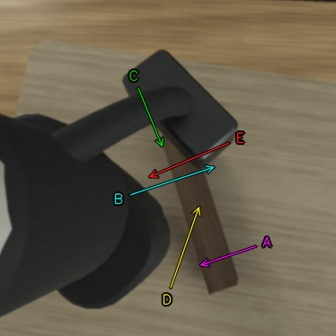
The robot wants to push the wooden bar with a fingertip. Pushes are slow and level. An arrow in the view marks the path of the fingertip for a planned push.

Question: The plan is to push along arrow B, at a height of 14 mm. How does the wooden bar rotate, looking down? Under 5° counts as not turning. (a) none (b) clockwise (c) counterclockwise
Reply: b
